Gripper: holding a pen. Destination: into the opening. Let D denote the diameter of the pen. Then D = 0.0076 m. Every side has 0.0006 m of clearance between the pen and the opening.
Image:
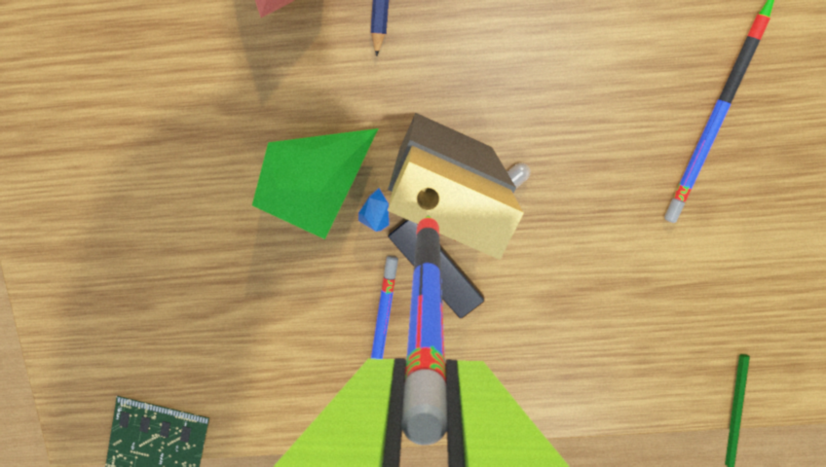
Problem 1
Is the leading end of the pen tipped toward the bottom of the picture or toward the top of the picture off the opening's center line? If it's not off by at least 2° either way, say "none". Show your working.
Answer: Leading end at (428, 216)
50 mm back along its center line: (427, 256)
If it were straight, that would be at (428, 257)
The difference has a component of 0.4 px toward the top of the picture
At about 3.27 px/mm, that's 0.4 / 3.27 = 0.1 mm
Its rear end leans asin(0.1 / 50) = 0° that way
Answer: none
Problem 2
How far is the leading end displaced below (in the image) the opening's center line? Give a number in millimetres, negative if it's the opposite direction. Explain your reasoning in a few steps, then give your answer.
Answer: Leading end at (428, 216), opening at (428, 198)
Gap along the axis ≈ 10.6 mm
Pushed straight in, it lands at (428, 209)
Its miss has a component of 10.5 px toward the bottom of the picture
Scale that way ≈ 2.6 px/mm
Offset = 10.5 / 2.6 = 4.0 mm
Answer: +4.0
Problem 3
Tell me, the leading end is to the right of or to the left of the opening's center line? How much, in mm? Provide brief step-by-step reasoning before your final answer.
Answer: Leading end at (428, 216), opening at (428, 198)
Gap along the axis ≈ 10.6 mm
Pushed straight in, it lands at (428, 209)
Its miss has a component of 0.3 px to the right
Scale that way ≈ 2.67 px/mm
Offset = 0.3 / 2.67 = 0.1 mm
Answer: 0.1 mm right
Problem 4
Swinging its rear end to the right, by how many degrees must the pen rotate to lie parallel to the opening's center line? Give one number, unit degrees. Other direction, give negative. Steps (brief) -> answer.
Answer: Leading end at (428, 216)
50 mm back along its center line: (427, 256)
If it were straight, that would be at (428, 257)
The difference has a component of 0.4 px to the left
At about 3.43 px/mm, that's 0.4 / 3.43 = 0.1 mm
Its rear end leans asin(0.1 / 50) = 0° that way
Answer: 0
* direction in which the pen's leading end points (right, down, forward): [0.03, -0.26, 0.96]
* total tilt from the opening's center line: 0°
